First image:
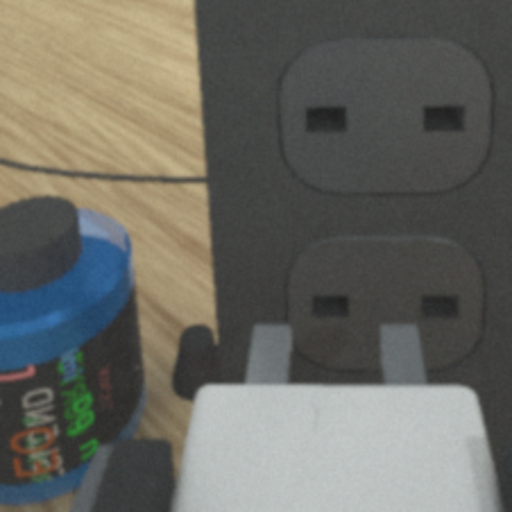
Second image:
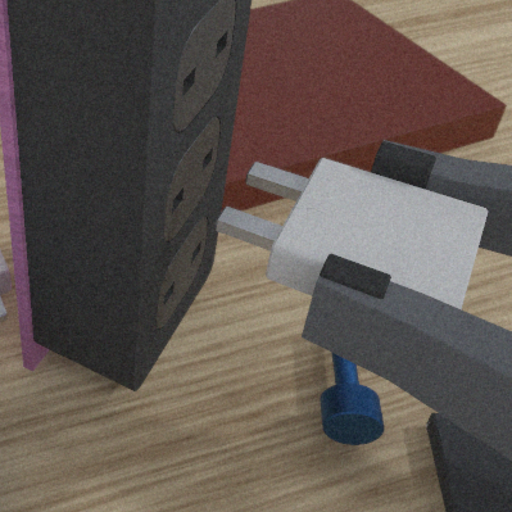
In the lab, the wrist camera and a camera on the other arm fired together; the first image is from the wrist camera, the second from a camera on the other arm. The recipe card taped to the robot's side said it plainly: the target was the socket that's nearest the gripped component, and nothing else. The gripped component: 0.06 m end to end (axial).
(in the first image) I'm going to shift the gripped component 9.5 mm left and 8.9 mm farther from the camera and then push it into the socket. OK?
Not yet. That move goes the wrong way. Move the gripped component 9.5 mm right and 8.9 mm farther from the camera. Then guide it straight in.
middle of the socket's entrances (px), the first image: [384, 306]
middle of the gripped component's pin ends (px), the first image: [335, 332]
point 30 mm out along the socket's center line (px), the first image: [399, 445]
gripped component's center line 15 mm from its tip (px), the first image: [335, 407]
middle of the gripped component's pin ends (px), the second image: [235, 194]
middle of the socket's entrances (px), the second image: [193, 179]
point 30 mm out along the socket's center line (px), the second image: [290, 212]
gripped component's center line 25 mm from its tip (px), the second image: [325, 225]
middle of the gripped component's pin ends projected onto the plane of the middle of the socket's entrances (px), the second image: [181, 175]
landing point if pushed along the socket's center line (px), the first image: [335, 270]
